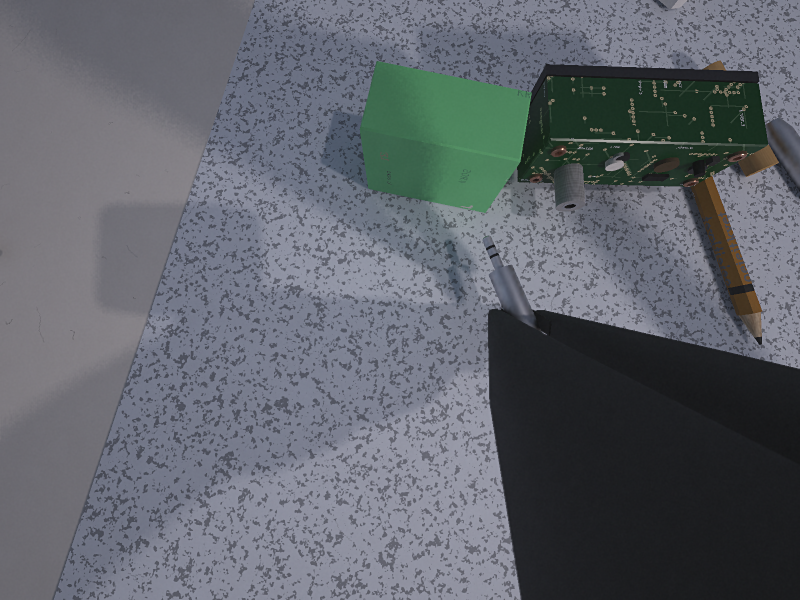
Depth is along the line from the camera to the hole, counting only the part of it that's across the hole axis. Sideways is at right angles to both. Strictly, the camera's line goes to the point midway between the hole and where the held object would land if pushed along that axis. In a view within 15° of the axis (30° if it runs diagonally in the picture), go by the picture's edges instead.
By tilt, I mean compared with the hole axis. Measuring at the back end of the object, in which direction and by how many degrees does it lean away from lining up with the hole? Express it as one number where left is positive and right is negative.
-20°
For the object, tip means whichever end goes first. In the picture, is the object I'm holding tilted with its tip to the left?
Yes
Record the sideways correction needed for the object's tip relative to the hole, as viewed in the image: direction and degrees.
Right, 20°
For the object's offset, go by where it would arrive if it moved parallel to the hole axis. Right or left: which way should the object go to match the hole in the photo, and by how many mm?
Right, 30.7 mm
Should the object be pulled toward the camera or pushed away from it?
pushed
